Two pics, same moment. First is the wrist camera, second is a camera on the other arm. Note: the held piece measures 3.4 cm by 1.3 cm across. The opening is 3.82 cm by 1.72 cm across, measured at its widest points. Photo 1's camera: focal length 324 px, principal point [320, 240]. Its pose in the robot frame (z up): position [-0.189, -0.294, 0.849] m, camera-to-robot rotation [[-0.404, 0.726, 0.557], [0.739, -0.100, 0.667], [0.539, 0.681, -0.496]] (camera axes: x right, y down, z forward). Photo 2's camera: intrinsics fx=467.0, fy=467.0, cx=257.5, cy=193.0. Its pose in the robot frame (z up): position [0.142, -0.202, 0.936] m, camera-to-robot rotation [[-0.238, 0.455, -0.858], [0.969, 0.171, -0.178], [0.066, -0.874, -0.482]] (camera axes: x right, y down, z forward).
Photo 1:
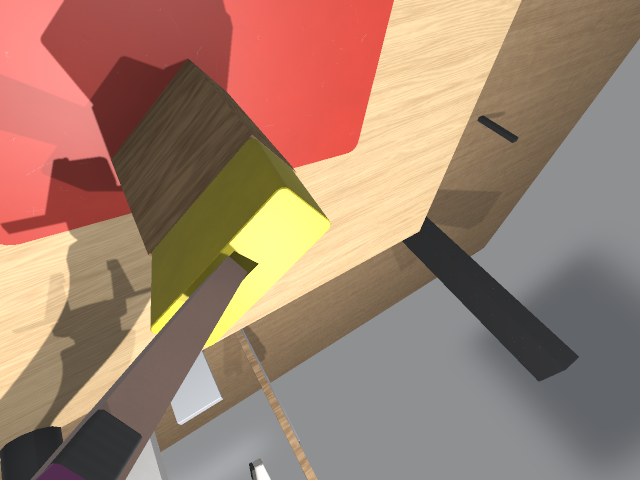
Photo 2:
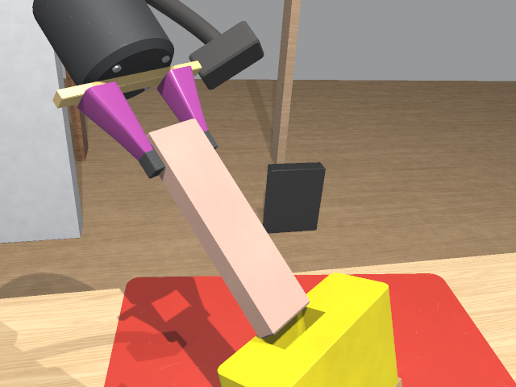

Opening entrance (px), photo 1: [224, 281]
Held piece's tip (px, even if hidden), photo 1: [218, 284]
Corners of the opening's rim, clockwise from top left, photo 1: [234, 250], [258, 263], [215, 308], [189, 299]
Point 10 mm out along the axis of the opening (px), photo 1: [227, 293]
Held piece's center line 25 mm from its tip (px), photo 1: [201, 307]
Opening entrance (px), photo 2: [293, 325]
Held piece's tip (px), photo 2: [286, 320]
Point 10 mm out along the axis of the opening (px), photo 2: [291, 310]
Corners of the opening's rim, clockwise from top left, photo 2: [260, 340], [301, 305], [325, 312], [285, 349]
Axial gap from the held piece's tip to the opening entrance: 3.1 mm
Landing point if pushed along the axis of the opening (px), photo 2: [287, 325]
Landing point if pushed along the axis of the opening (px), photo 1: [217, 280]

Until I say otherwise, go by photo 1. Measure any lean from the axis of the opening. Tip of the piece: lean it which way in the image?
Left

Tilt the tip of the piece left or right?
Left

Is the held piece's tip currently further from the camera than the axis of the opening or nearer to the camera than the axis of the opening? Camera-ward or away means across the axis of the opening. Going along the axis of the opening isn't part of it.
Nearer

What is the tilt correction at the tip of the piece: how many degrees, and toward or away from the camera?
22° toward the camera

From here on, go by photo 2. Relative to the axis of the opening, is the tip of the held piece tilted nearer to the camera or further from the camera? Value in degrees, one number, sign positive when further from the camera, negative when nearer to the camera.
-21
